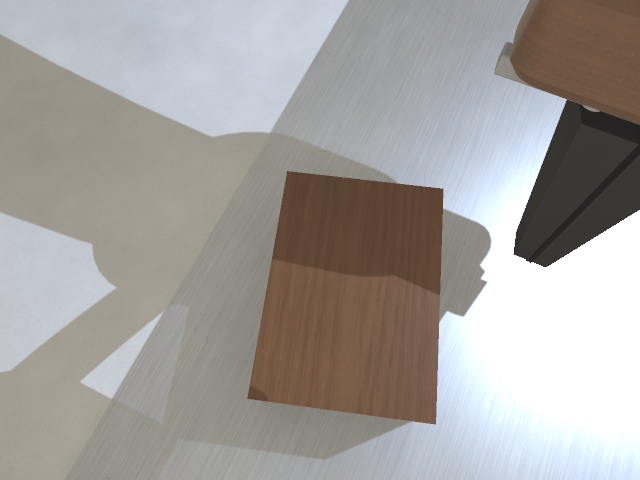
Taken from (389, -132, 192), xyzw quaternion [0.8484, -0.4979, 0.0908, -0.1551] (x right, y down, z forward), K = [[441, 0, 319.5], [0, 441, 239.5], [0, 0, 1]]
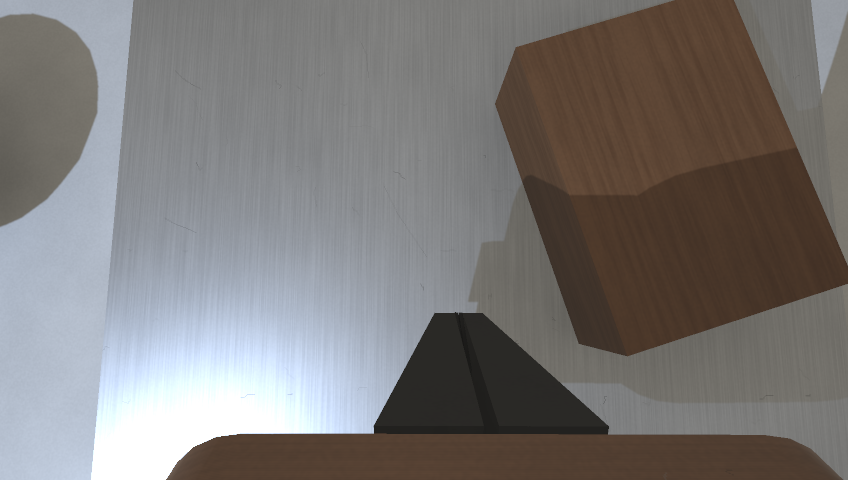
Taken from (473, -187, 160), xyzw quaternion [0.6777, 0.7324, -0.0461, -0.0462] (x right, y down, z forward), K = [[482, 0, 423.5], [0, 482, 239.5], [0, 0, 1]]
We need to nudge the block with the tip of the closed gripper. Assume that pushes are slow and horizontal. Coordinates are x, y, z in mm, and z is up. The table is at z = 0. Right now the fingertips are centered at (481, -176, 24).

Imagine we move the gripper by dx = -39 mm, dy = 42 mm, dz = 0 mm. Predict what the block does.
It slides along with almost no turn.
